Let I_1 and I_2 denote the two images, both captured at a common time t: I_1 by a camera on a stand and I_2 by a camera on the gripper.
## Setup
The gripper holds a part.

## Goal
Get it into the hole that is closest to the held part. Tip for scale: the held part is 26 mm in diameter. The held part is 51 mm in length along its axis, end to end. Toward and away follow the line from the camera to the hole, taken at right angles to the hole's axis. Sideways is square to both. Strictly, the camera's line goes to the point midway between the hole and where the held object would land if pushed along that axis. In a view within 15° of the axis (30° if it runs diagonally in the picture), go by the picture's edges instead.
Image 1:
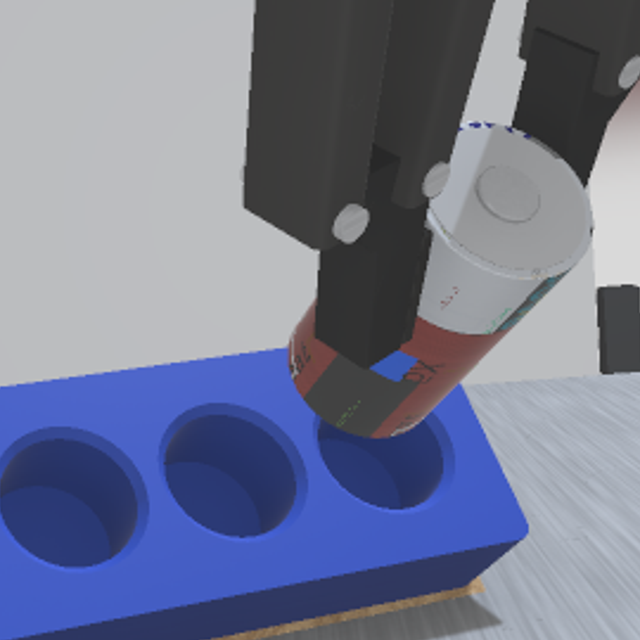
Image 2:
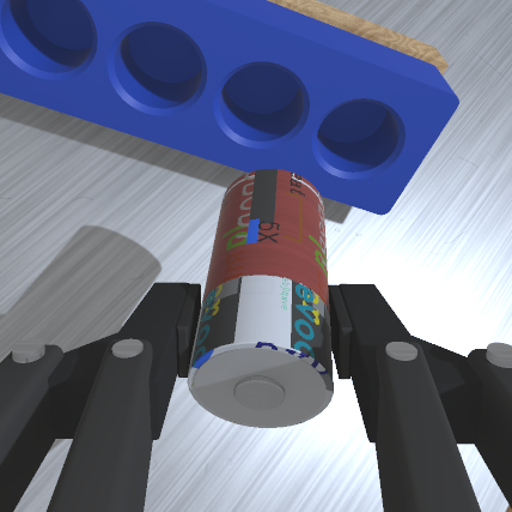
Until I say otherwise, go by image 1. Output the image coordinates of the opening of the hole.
(233,470)
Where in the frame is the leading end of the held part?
(360,369)
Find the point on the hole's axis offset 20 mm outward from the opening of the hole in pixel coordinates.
(269,420)
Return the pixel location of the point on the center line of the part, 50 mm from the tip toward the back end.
(505,196)
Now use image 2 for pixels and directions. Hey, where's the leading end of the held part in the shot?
(272,209)
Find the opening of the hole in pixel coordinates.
(261,107)
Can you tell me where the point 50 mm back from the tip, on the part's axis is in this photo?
(259,390)
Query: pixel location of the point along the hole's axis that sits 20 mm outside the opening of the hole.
(261,138)
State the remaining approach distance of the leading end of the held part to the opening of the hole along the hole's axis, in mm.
44.8 mm
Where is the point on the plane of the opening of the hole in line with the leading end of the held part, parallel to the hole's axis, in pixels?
(271,125)
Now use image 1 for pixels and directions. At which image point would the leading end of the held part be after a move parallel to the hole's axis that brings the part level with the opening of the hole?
(266,489)
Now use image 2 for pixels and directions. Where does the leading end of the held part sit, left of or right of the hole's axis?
right
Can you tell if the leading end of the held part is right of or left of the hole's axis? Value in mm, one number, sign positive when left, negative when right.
-3.1
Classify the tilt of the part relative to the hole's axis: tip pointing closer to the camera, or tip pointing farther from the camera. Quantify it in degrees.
closer, 2 degrees
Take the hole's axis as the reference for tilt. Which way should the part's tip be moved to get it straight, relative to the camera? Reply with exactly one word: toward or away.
away
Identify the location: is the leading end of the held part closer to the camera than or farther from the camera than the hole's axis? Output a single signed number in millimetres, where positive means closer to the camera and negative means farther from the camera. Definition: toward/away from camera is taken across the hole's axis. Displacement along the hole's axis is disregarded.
-6.6
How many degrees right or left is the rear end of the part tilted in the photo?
3° left.
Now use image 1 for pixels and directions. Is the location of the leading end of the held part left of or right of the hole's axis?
right
